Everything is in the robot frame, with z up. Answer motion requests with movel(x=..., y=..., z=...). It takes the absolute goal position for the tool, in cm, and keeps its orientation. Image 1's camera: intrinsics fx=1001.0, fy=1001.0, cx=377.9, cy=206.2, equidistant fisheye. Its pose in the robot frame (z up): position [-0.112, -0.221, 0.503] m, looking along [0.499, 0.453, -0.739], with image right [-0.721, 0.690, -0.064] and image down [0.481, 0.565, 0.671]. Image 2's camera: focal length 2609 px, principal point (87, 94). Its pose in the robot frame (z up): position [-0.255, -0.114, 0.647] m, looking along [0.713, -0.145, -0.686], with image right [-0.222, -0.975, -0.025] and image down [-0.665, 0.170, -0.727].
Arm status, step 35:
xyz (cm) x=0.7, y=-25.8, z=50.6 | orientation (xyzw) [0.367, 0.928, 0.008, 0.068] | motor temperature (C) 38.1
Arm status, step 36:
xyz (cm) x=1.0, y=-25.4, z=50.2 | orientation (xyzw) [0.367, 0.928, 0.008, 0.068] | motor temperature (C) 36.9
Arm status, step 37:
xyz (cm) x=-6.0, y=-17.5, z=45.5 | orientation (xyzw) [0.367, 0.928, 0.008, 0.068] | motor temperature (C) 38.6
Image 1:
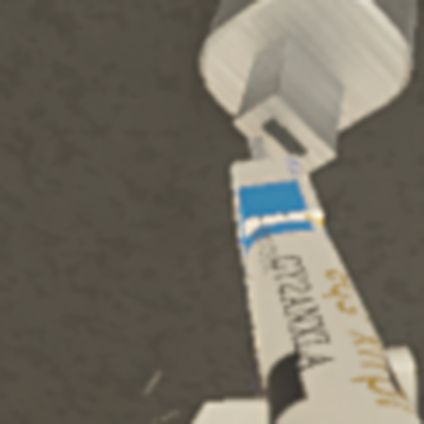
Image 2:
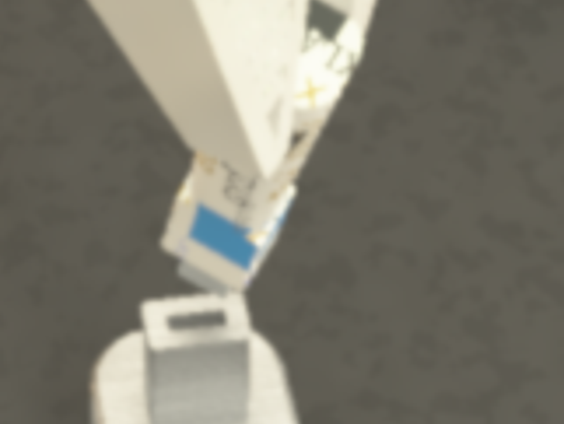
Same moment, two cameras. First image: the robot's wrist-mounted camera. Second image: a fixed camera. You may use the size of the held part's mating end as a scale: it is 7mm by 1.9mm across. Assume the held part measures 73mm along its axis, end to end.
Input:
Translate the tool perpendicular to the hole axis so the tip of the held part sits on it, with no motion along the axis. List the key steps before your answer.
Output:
Now at x=-6.0, y=-17.5, z=45.5
Move by x=-0.3, y=0.2, z=0.0
x: -6.0 - 0.3 = -6.3
y: -17.5 + 0.2 = -17.3
z: 45.5 + 0.0 = 45.5
So: movel(x=-6.3, y=-17.3, z=45.5)
